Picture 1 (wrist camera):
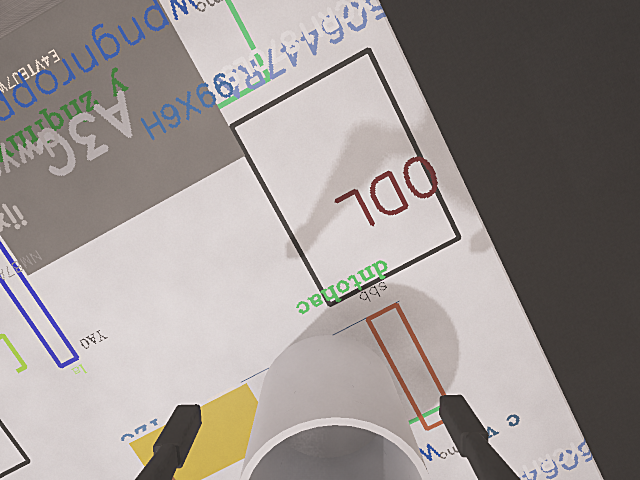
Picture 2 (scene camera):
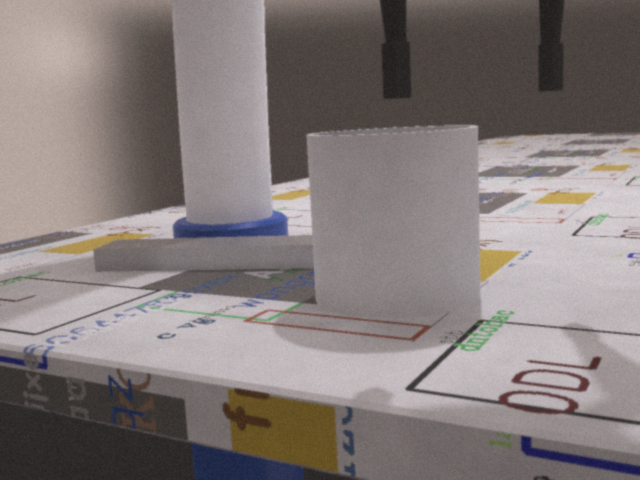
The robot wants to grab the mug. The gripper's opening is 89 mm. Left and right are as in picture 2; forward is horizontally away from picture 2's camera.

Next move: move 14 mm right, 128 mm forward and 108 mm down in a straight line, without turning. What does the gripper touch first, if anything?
The mug
